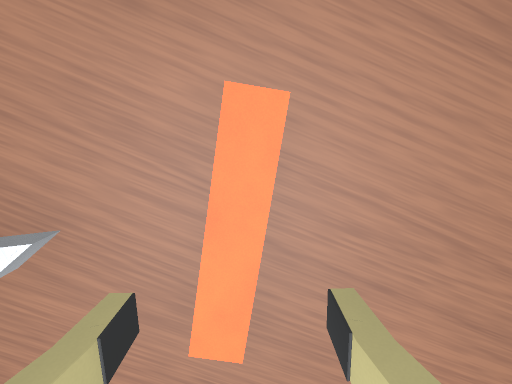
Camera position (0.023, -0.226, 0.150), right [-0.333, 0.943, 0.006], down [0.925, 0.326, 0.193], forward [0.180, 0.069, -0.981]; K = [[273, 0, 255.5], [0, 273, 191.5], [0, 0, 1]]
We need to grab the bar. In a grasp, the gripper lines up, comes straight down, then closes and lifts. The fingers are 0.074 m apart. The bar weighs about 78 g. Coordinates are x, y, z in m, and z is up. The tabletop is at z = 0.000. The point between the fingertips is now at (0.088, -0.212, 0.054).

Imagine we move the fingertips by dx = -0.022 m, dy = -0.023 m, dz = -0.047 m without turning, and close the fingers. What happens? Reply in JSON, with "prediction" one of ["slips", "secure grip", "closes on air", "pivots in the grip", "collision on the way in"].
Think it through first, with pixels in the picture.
Open fingertips: (142, 209) and (280, 207)
Their height above the table: 0.007 m
Way in: clear.
The fingers overlap it by 0.012 m from their tips.
Width at the pads: 0.030 m
Once gripped, the pads press on it head-on.
Weight: about 78 g
Center of mass: (235, 230), 0.012 m horizontally from the middle of where it's gripped
The pads can hold that.
Answer: {"prediction": "secure grip"}

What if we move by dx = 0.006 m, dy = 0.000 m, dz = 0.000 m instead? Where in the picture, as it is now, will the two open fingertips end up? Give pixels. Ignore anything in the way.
(133, 325) and (321, 321)

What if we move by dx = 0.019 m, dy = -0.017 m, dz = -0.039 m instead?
(127, 287) and (265, 284)

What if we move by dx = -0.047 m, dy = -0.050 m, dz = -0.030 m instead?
(84, 150) and (247, 147)

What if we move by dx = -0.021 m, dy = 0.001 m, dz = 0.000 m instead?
(154, 266) and (350, 262)

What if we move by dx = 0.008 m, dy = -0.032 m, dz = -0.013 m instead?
(73, 288) and (244, 285)

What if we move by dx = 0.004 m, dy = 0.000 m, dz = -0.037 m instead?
(164, 275) and (305, 272)

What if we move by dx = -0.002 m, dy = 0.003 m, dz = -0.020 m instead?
(164, 283) and (324, 280)
